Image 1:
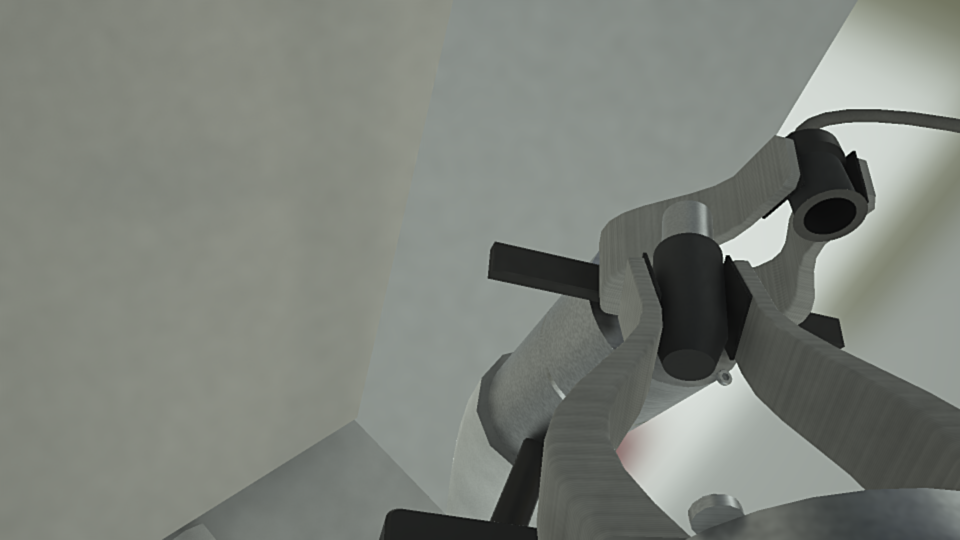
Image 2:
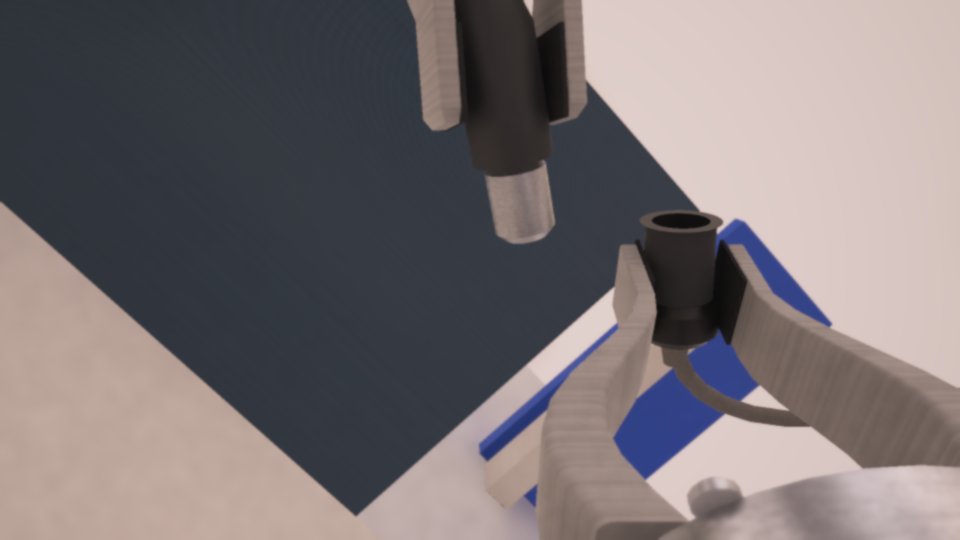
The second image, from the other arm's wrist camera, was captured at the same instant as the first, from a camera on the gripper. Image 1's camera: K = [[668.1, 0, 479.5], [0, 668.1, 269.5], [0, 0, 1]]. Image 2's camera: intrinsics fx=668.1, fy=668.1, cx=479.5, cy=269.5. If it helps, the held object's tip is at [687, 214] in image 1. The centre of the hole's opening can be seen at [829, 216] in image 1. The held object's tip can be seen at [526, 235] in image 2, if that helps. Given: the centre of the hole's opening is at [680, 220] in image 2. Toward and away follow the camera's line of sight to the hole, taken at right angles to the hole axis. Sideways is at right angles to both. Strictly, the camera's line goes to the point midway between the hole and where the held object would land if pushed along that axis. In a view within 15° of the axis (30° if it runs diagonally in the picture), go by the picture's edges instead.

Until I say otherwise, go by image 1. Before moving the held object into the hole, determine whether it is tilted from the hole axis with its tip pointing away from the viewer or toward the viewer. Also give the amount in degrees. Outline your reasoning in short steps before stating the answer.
If it were straight, the held object would be seen about 42° from end-on
It's seen about 39° from end-on
Its rear end leans 42 - 39 = 3° toward the viewer, so its tip points away from the viewer
Answer: 3° away
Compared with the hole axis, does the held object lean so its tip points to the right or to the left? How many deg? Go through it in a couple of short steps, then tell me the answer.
Tip at [687, 214]
30 mm back along its center line: [688, 315]
If it were straight, that would be at [709, 318]
The difference has a component of 18.8 px to the left
At about 5.48 px/mm, that's 18.8 / 5.48 = 3.4 mm
Its rear end leans asin(3.4 / 30) = 7° that way, so its tip points to the right
Answer: 7° right
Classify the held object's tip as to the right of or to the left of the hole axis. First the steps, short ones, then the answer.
Tip at [687, 214], hole at [829, 216]
Gap along the axis ≈ 1.5 mm
Pushed straight in, it lands at [686, 210]
Its miss has a component of 134.3 px to the left
Scale that way ≈ 4.92 px/mm
Offset = 134.3 / 4.92 = 27.3 mm
Answer: Left
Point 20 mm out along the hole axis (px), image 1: [859, 282]
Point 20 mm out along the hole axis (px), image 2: [685, 113]
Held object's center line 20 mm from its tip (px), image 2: [507, 123]
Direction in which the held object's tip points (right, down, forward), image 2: [0.19, 0.91, 0.36]
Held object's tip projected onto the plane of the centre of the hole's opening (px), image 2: [526, 243]
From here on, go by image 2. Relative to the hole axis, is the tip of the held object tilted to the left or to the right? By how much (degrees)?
7° right
